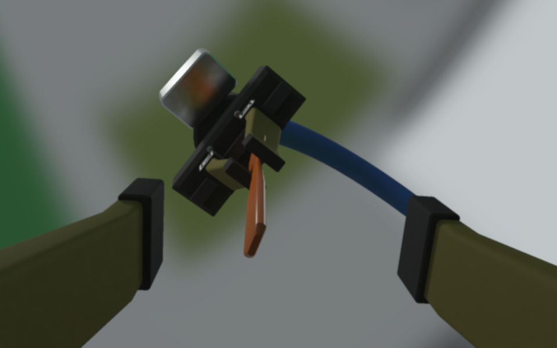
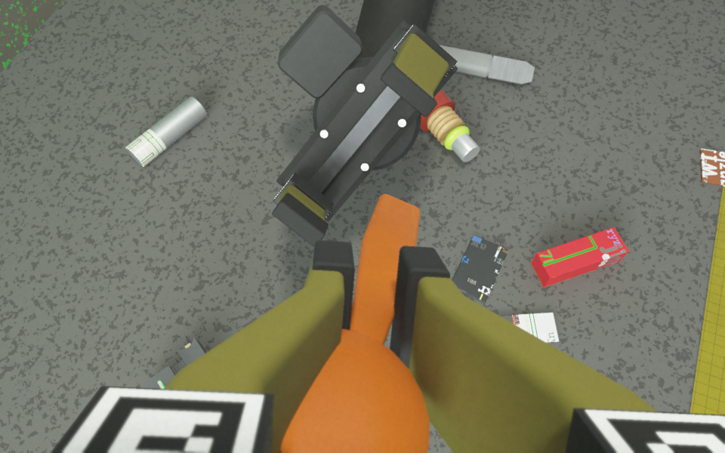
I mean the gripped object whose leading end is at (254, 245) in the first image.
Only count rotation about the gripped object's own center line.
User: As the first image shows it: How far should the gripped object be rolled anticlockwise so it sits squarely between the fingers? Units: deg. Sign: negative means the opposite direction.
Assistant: -18
